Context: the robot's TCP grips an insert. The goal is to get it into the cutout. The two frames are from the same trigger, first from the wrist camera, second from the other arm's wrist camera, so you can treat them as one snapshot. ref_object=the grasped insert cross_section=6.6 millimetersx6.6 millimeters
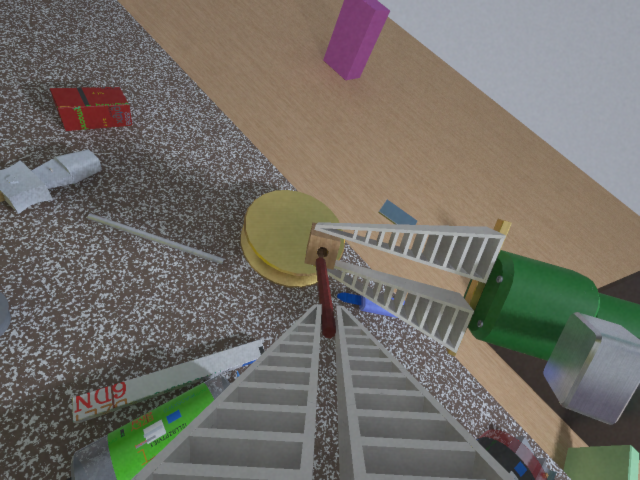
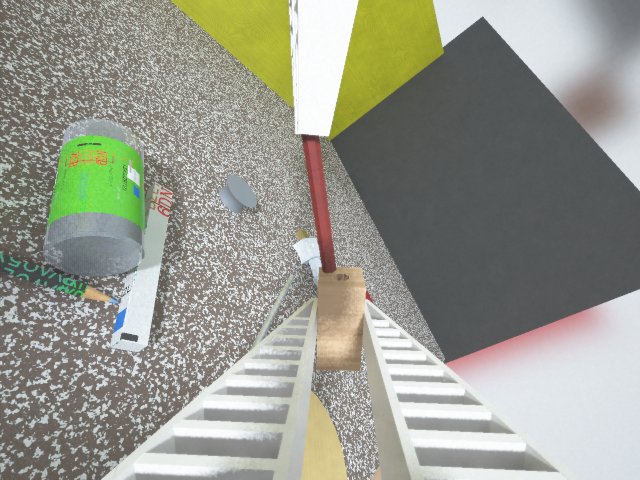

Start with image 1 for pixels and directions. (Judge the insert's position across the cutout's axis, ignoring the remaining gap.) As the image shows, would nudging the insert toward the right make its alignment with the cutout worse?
No
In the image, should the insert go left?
No
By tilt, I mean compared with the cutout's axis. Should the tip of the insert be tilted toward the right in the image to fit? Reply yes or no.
yes
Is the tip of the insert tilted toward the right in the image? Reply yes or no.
no
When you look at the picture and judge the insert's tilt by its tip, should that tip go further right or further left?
The tip should go further right.
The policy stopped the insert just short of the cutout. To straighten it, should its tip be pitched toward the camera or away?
Its tip should be pitched away from the camera.
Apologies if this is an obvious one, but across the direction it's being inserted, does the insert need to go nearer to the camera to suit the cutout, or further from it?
nearer
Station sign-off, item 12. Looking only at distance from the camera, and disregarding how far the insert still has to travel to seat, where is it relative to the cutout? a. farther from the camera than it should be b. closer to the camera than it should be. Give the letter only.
a
